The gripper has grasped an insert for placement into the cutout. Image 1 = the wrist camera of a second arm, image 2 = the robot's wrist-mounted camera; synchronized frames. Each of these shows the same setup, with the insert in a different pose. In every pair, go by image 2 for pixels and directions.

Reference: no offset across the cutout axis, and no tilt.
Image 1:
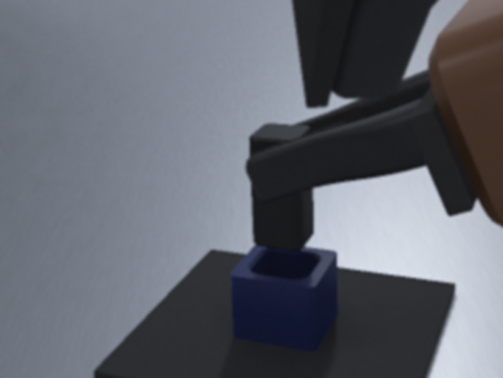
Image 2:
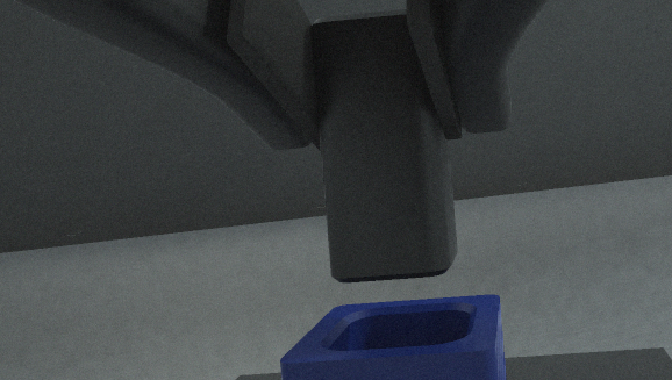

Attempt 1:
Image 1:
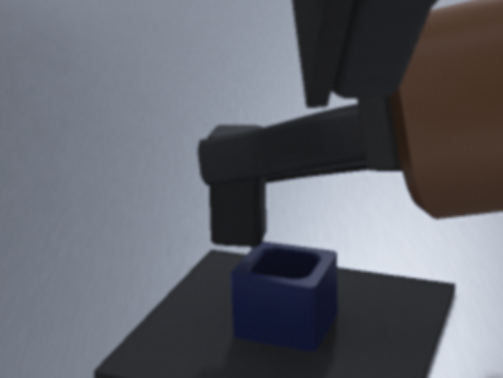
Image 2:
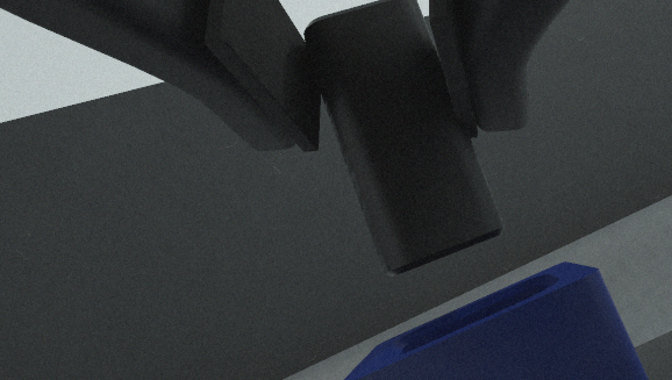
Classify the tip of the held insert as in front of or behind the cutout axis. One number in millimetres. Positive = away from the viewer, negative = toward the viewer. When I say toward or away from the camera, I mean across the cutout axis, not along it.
+15
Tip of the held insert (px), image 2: (444, 256)
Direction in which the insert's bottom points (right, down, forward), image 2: [0.36, 0.92, -0.15]

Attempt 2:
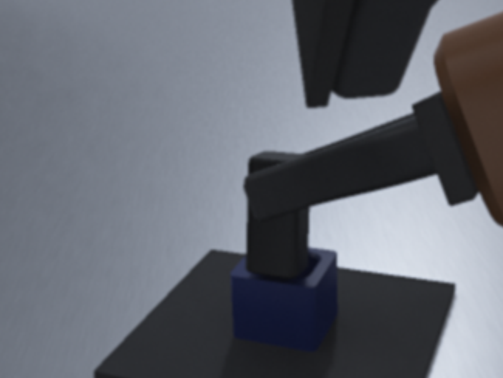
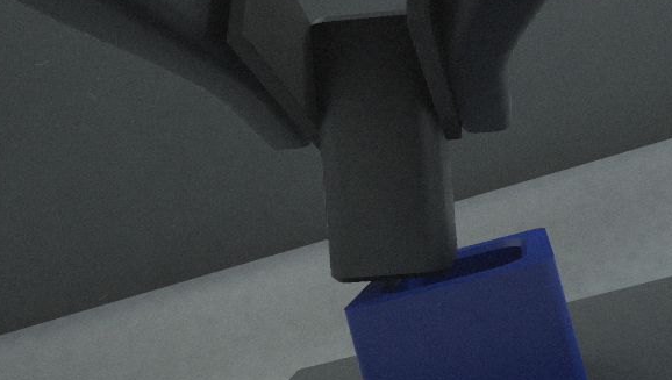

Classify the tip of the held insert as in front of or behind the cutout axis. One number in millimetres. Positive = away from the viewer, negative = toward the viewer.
+1
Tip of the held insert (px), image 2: (398, 268)
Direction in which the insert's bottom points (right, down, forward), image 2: [0.08, 1.00, 0.00]
